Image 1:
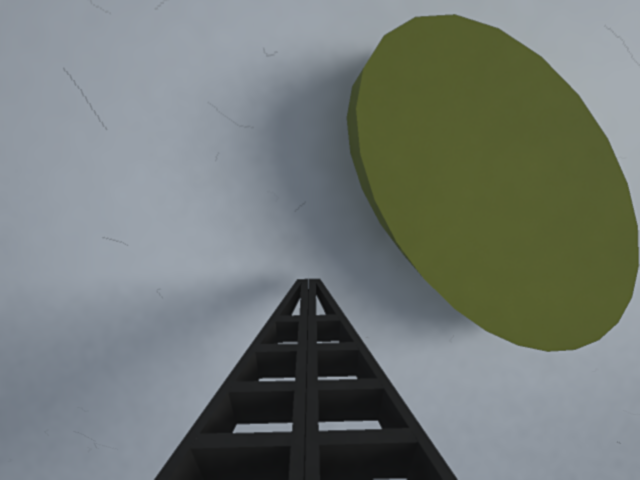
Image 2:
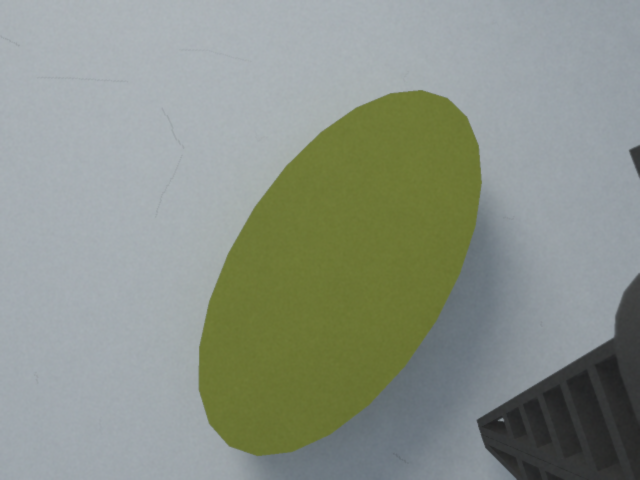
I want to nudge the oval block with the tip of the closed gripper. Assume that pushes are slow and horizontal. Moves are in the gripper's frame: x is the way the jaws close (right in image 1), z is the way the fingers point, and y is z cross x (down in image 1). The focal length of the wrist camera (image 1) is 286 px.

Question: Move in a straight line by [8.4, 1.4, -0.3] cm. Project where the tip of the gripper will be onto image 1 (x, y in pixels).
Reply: [523, 314]

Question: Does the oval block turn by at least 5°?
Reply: Yes
